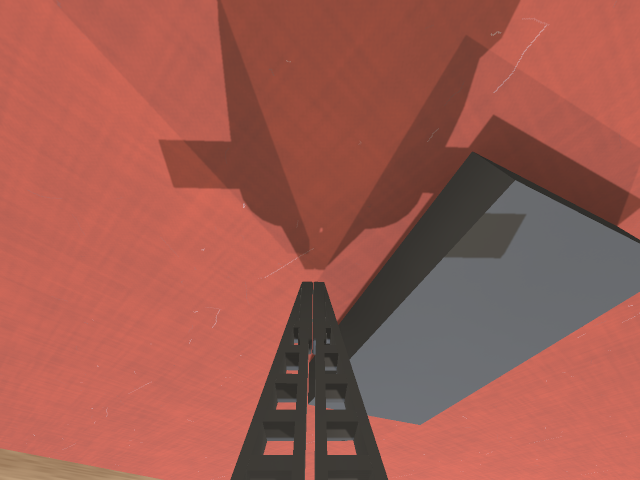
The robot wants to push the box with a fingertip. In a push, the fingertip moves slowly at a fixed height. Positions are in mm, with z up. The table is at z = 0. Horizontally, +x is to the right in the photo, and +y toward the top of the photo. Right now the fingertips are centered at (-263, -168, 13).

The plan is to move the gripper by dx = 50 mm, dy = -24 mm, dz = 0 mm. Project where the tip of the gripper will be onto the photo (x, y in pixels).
(405, 318)

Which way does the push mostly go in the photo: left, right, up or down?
right

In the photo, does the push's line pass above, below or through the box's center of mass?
Through it

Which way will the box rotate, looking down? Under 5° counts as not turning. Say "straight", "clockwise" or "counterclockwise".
straight
